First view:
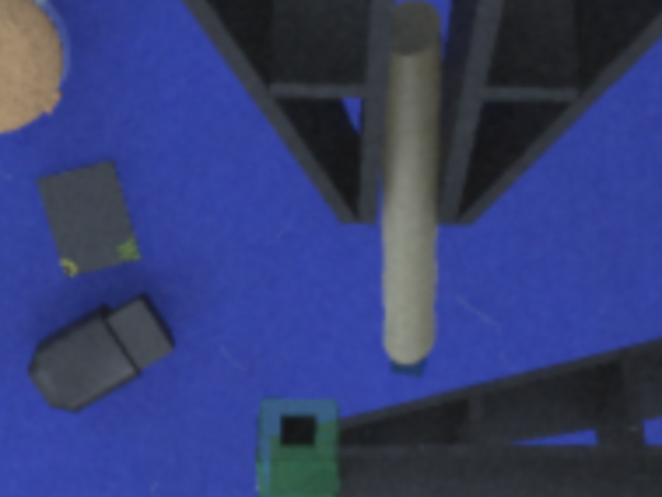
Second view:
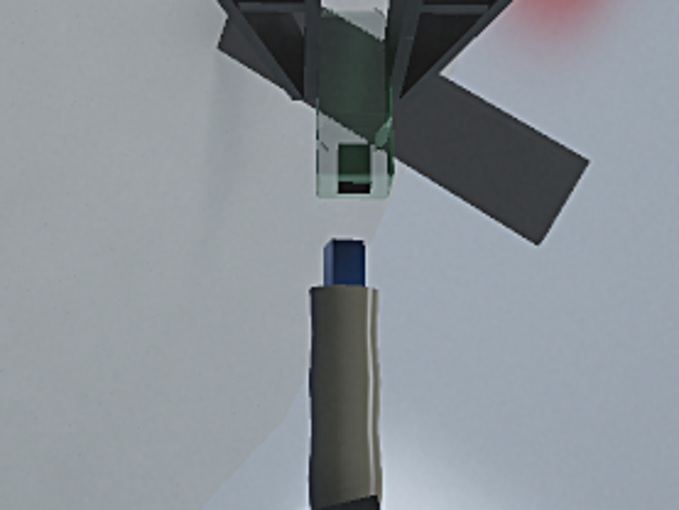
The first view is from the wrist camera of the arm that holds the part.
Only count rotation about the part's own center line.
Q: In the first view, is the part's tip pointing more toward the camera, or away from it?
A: away
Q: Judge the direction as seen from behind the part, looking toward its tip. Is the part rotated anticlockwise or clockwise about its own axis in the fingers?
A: clockwise
